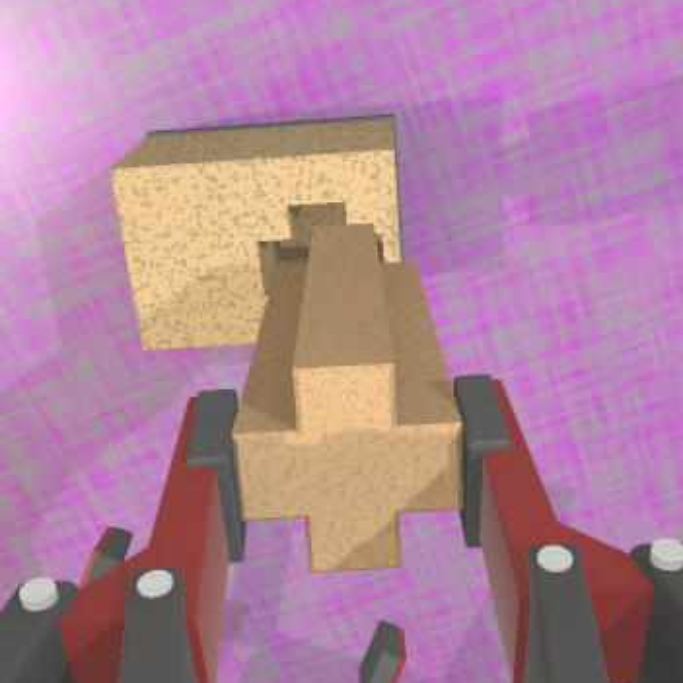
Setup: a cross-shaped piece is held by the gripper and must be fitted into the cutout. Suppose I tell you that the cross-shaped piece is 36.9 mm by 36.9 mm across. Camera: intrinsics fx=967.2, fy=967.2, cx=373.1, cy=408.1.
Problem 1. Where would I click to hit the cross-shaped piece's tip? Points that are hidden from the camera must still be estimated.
(347, 292)
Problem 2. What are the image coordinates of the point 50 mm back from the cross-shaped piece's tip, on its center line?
(348, 353)
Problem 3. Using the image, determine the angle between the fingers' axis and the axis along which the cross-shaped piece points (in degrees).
12°
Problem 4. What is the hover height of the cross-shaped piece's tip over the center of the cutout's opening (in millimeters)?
46 mm
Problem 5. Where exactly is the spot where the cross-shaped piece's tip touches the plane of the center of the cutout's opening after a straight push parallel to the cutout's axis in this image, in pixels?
(352, 244)
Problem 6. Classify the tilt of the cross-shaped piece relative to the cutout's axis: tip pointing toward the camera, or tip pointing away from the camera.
away
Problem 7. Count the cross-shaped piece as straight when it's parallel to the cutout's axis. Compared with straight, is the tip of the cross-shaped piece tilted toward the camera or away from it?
The tip is tilted 4° away from the camera.
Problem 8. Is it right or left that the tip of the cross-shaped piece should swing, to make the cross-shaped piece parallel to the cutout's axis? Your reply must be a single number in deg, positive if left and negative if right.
-2
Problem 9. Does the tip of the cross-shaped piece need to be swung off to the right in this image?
Yes.
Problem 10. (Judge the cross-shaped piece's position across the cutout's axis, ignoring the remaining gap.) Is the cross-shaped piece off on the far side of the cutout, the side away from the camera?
No
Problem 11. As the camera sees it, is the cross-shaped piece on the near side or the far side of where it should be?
the near side
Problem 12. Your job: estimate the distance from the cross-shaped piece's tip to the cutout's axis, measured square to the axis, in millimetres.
11 mm
